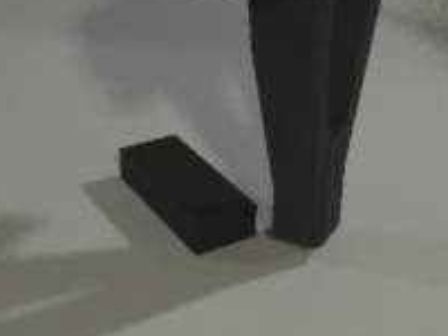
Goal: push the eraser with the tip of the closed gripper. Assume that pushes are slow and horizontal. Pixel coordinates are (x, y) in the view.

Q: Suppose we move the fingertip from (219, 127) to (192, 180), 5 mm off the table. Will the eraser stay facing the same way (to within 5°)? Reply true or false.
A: false
